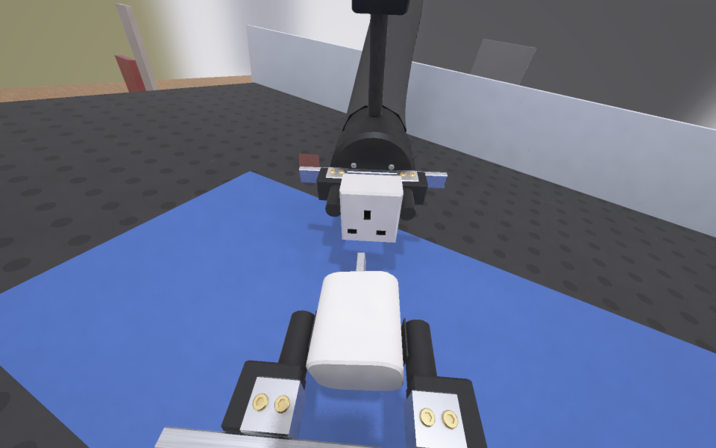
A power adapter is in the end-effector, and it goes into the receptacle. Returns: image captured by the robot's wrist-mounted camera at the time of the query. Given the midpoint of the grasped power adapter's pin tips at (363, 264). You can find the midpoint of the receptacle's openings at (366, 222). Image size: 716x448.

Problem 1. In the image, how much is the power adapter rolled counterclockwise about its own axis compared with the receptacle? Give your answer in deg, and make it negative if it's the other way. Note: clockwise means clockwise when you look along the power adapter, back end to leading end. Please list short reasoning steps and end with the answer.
Across its leading end, its midline runs from (341, 265) to (386, 263)
Matched to the receptacle, that would run from (340, 263) to (386, 265)
So it's rolled about 8° counterclockwise
=> 8
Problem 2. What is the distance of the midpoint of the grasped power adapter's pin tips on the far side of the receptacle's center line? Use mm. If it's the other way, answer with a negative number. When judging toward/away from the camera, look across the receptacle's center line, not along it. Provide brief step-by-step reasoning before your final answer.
Leading end at (363, 264), receptacle at (366, 222)
Gap along the axis ≈ 40.5 mm
Pushed straight in, it lands at (366, 220)
Its miss has a component of 2.0 px toward the camera
Scale that way ≈ 1.01 px/mm
Offset = 2.0 / 1.01 = 2.0 mm
=> -2.0
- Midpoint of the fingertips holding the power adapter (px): (359, 321)
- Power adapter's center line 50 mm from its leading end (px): (358, 349)
